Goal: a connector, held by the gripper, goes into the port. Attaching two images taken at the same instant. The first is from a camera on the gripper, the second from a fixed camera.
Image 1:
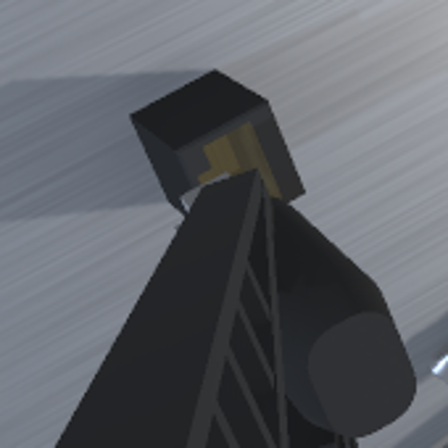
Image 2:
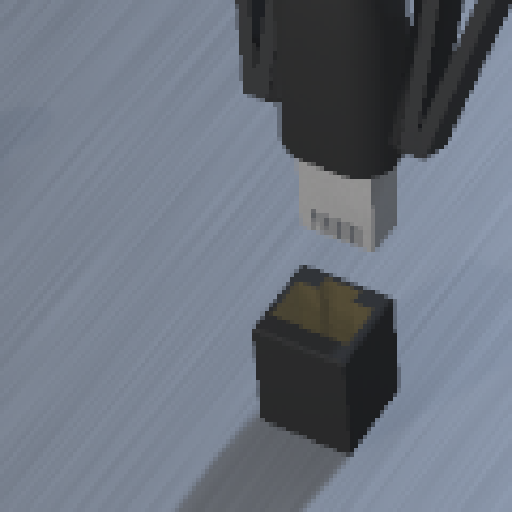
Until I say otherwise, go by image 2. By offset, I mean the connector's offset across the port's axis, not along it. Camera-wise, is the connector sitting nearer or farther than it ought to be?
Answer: farther

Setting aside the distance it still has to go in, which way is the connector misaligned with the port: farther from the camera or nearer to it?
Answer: Farther

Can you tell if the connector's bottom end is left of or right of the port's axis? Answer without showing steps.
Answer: Right

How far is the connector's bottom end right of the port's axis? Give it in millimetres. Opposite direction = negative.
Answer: 4.6

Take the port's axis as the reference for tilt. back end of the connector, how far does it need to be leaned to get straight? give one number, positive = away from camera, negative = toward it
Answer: -3.2°
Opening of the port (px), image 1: (243, 173)
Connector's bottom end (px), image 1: (219, 222)
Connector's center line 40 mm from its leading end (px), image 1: (343, 354)
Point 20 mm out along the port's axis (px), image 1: (306, 219)
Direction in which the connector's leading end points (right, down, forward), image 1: [-0.36, -0.29, 0.89]
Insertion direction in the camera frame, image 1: [-0.41, -0.25, 0.88]
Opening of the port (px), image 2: (322, 312)
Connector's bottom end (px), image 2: (348, 226)
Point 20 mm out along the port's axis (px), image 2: (313, 210)
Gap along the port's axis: 10.0 mm
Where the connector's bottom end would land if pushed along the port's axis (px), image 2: (352, 276)
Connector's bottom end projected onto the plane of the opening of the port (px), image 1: (191, 198)

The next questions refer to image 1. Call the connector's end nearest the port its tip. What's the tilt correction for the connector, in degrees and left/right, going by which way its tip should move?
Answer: 3.2° left

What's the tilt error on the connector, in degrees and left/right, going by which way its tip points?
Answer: 3.2° right
